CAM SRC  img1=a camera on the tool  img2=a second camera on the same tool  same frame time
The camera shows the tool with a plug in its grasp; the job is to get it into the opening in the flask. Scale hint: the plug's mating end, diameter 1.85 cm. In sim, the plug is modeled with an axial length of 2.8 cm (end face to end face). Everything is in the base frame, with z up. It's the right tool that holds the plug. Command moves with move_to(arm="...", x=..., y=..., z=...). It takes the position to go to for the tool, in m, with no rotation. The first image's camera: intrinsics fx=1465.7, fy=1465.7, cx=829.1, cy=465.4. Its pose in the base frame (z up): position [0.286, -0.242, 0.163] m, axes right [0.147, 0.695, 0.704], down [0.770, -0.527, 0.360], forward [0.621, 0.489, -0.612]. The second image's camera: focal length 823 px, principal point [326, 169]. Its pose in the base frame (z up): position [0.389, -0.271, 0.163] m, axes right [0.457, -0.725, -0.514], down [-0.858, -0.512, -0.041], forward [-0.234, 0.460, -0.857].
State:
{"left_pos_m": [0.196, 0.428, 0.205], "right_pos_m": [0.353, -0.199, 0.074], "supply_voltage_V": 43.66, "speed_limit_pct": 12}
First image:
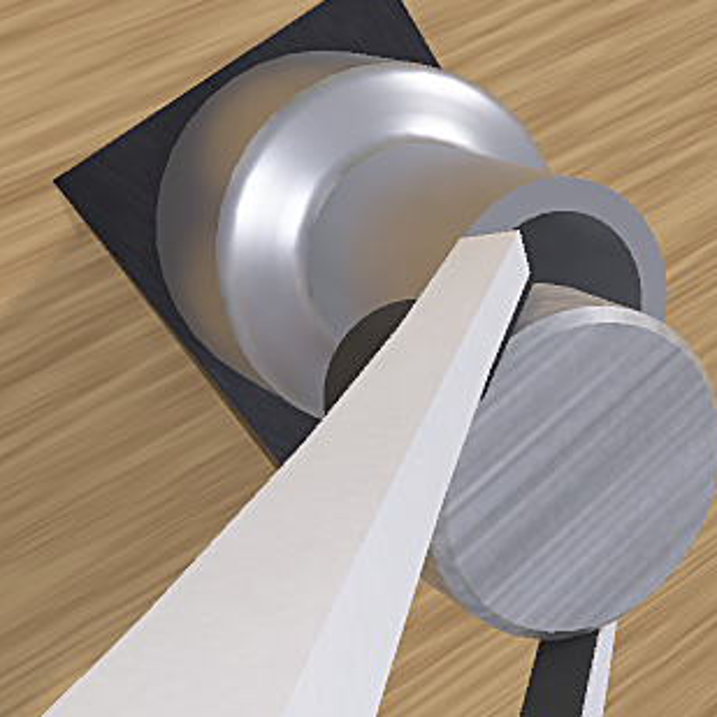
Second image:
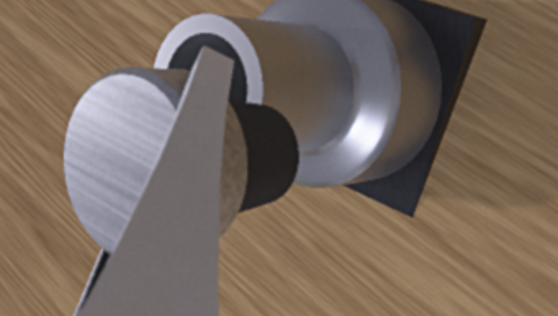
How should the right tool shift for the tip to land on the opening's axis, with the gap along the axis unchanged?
move_to(arm="right", x=0.355, y=-0.181, z=0.075)

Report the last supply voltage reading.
43.66 V
